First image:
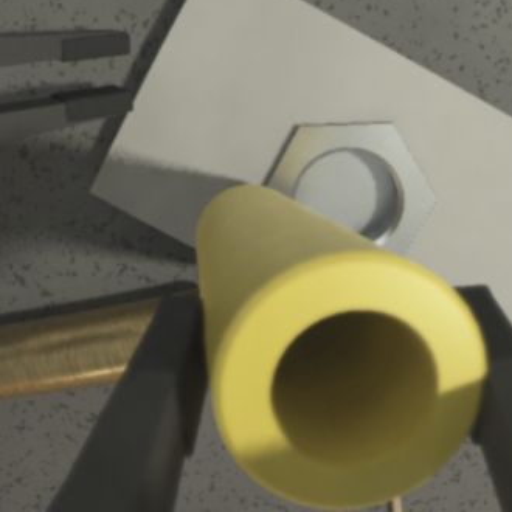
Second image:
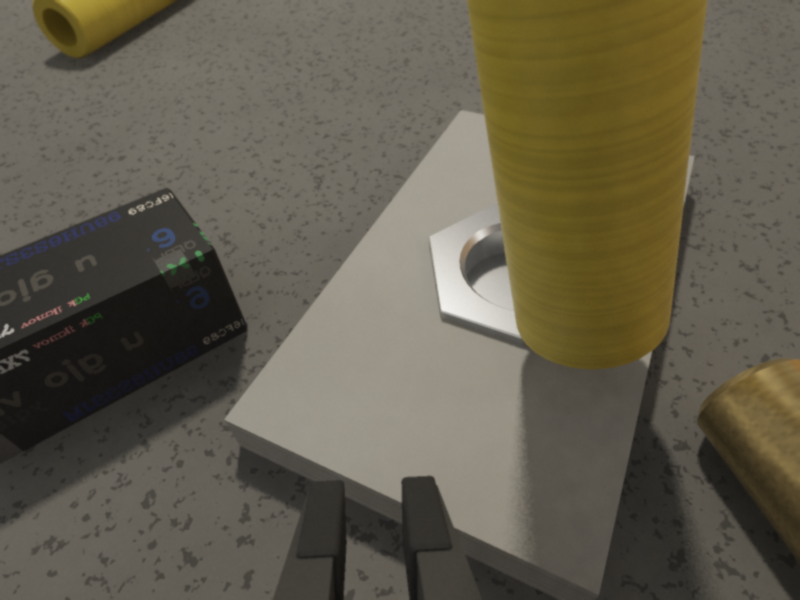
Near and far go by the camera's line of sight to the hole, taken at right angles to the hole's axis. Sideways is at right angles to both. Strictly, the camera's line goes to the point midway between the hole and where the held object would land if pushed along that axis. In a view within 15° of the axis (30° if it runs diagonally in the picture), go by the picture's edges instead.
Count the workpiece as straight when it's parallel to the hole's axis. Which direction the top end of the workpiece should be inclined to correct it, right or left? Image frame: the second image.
It should be inclined to the right.
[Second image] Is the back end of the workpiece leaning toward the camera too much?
No
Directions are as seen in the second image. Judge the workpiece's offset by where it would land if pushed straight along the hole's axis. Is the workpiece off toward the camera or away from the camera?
toward the camera
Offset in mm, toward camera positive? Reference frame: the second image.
25 mm
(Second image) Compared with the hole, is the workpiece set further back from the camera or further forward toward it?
Further forward
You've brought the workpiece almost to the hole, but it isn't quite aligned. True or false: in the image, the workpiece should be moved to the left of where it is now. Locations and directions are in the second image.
True
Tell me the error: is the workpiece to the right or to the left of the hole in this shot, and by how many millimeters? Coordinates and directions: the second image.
To the right, 18 millimeters
